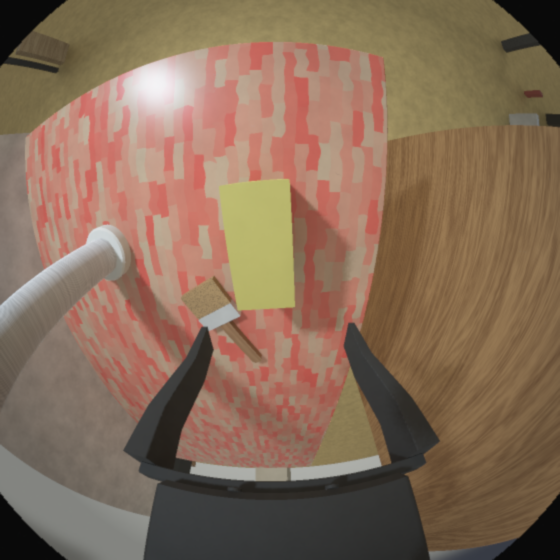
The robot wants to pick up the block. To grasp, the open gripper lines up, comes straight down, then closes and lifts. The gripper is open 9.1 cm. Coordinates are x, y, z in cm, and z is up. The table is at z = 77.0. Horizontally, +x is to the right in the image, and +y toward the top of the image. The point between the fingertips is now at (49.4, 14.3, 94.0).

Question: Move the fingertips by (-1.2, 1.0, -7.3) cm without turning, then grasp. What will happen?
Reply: The fingers miss it, and close on air.

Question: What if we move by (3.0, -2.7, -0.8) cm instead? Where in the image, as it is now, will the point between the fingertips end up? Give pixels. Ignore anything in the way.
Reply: (317, 355)

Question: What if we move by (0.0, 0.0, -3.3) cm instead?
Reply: (277, 310)
